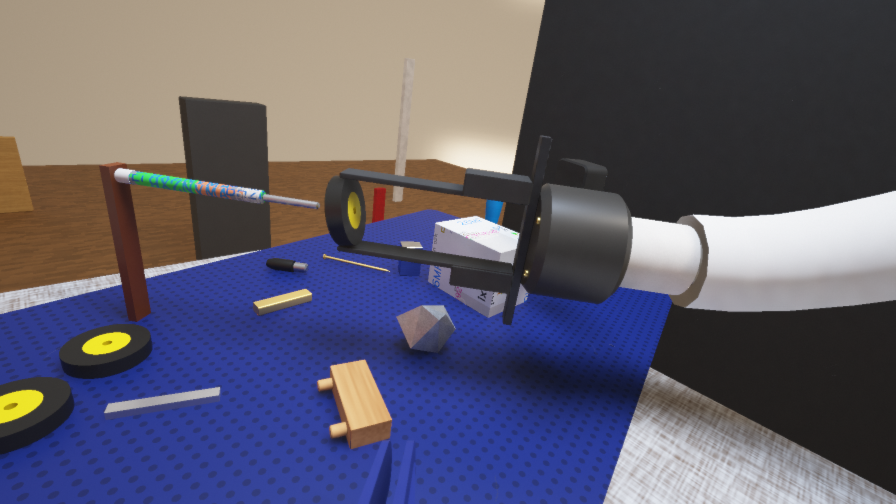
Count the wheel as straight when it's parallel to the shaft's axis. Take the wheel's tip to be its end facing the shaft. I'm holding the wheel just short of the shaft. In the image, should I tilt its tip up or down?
Up

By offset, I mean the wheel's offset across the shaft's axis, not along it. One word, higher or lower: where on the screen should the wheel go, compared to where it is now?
higher

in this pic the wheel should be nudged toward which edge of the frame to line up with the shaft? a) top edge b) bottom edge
a

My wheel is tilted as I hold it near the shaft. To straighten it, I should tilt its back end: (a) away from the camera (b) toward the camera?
a

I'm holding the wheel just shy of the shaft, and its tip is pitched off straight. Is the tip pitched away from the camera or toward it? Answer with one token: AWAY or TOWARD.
AWAY
